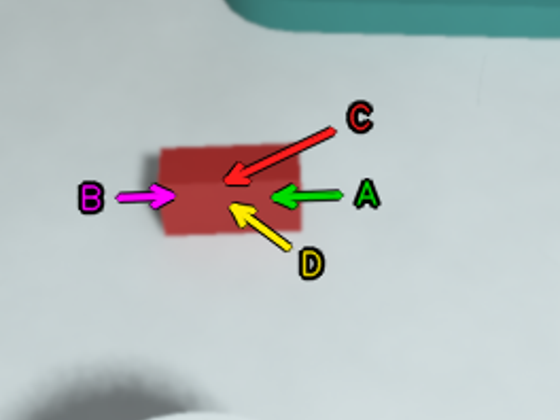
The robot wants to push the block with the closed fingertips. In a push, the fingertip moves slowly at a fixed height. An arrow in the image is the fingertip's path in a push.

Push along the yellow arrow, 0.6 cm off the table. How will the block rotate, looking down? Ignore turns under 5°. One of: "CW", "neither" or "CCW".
CCW
